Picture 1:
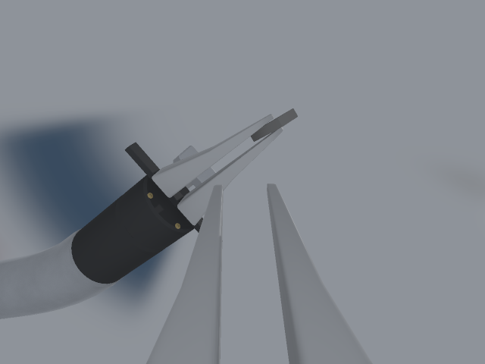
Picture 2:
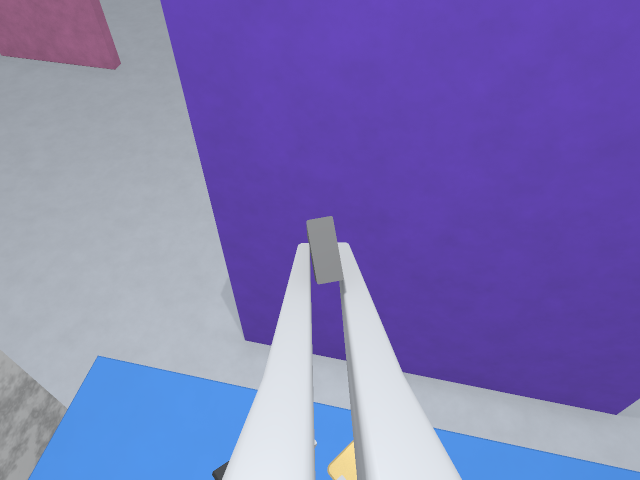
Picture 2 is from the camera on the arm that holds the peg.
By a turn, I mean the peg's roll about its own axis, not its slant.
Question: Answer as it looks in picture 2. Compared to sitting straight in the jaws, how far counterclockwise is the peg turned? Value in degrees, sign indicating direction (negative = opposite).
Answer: 9
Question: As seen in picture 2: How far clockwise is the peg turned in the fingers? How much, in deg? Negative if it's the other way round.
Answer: -9
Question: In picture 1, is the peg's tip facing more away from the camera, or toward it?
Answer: toward
